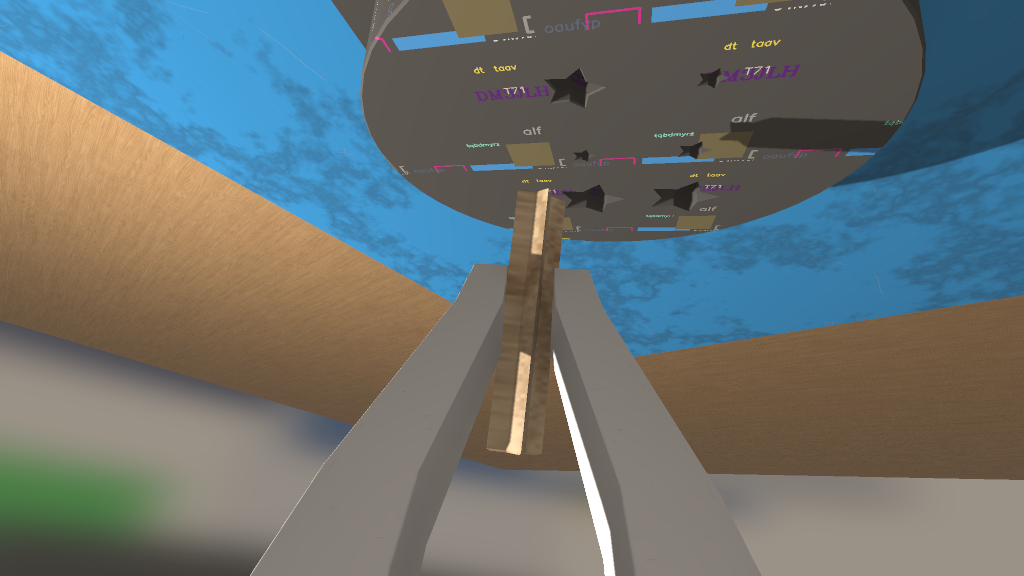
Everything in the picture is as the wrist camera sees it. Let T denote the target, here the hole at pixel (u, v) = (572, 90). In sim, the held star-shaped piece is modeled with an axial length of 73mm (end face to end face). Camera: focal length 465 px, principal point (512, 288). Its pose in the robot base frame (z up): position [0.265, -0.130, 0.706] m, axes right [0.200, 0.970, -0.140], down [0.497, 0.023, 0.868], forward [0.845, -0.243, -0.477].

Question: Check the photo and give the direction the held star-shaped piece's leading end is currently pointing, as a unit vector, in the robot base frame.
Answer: [-0.24, 0.03, -0.97]
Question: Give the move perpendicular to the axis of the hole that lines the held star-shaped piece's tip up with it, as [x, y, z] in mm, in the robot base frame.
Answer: [-14.5, 10.4, 3.8]
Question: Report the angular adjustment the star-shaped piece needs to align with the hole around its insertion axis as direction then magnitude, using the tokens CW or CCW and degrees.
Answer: CCW 12
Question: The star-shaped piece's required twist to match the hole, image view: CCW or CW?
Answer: CCW
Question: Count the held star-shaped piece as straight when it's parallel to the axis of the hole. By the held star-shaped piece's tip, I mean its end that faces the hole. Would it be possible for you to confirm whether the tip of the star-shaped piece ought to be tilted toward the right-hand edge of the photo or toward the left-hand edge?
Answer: It ought to be tilted toward the left-hand edge.
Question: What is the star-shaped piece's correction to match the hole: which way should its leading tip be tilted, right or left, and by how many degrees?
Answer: Left, 2 degrees
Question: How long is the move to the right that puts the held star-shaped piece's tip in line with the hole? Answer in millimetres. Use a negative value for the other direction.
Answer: 7.6
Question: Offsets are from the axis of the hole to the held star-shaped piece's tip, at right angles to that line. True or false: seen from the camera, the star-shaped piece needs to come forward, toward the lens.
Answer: True
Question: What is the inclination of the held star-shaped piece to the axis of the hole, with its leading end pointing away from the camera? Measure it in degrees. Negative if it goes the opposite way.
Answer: 1
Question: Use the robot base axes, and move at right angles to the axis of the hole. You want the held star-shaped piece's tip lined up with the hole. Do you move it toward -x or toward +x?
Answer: -x
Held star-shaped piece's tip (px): (539, 197)
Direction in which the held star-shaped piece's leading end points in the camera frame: [0.11, -0.96, 0.26]
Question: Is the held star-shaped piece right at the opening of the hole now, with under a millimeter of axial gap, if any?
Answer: No
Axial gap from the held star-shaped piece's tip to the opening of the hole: 25.2 mm
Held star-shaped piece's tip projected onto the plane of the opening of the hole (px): (544, 124)
